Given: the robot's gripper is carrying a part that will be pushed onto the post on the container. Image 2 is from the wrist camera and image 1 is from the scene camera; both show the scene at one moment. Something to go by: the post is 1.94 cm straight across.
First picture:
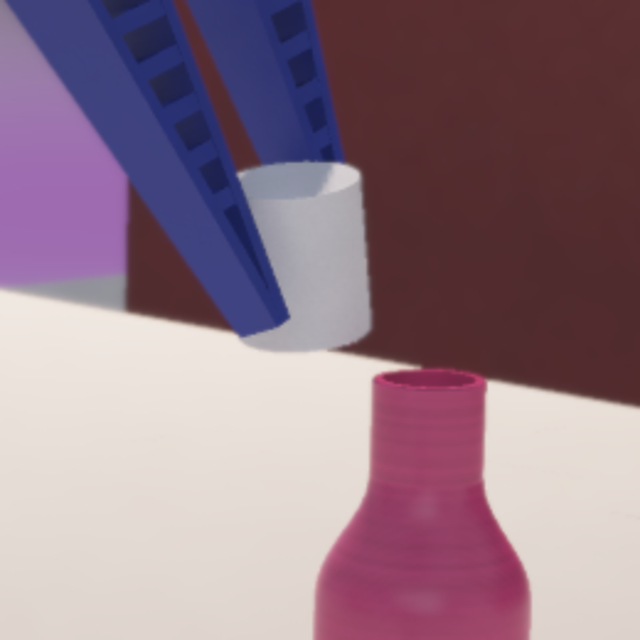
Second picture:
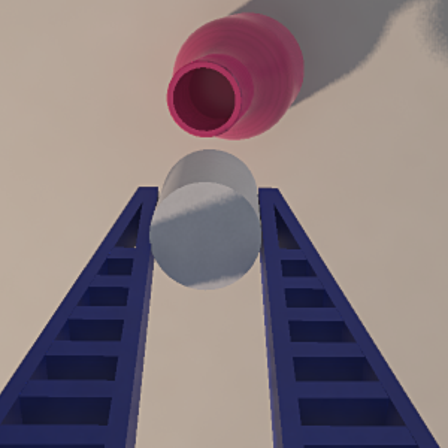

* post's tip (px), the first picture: (429, 378)
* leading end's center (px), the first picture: (304, 331)
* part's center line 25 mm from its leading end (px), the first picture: (292, 190)
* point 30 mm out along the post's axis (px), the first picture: (434, 200)
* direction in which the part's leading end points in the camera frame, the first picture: [0.08, 0.96, 0.25]
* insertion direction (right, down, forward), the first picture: [-0.02, 1.00, 0.09]
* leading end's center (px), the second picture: (210, 195)
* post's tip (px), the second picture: (203, 99)
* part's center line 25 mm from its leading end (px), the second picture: (205, 233)
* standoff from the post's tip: 6.2 mm
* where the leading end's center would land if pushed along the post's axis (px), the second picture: (215, 187)
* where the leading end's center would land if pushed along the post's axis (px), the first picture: (303, 367)
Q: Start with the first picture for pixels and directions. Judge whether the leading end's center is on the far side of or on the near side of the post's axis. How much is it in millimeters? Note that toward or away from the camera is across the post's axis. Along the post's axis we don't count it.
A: far side, 7.0 mm
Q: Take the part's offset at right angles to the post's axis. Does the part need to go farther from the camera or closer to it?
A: Closer to the camera, by 7.0 mm.
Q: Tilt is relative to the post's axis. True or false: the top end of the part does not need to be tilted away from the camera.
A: False
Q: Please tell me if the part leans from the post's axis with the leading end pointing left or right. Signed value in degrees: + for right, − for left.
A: 6
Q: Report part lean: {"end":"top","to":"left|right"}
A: {"end":"top","to":"left"}
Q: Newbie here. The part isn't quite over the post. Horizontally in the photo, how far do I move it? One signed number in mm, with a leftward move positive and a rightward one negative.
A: -21.3 mm
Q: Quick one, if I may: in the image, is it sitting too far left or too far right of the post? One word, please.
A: left
